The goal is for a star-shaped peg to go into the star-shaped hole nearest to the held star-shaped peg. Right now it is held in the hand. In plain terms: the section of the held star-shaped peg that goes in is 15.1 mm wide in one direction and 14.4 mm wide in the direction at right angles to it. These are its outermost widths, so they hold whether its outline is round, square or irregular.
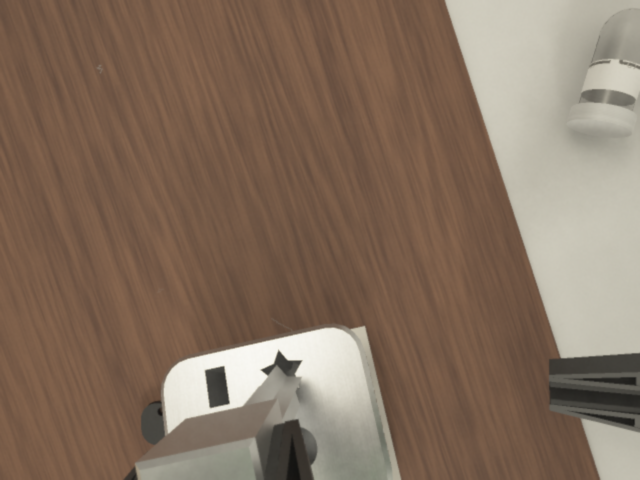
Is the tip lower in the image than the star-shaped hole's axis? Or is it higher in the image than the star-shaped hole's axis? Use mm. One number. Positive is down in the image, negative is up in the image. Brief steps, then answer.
Tip at (281, 388), star-shaped hole at (282, 372)
Gap along the axis ≈ 5.1 mm
Pushed straight in, it lands at (284, 389)
Its miss has a component of 16.8 px down in the image
Scale that way ≈ 3.03 px/mm
Offset = 16.8 / 3.03 = 5.5 mm
Answer: 5.5
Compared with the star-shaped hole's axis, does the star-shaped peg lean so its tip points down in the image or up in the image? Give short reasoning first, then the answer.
Tip at (281, 388)
50 mm back along its center line: (253, 436)
If it were straight, that would be at (244, 384)
The difference has a component of 52.4 px down in the image
At about 4.45 px/mm, that's 52.4 / 4.45 = 11.8 mm
Its rear end leans asin(11.8 / 50) = 14° that way, so its tip points up in the image
Answer: up
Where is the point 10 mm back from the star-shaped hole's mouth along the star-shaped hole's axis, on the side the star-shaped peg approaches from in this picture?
(277, 370)
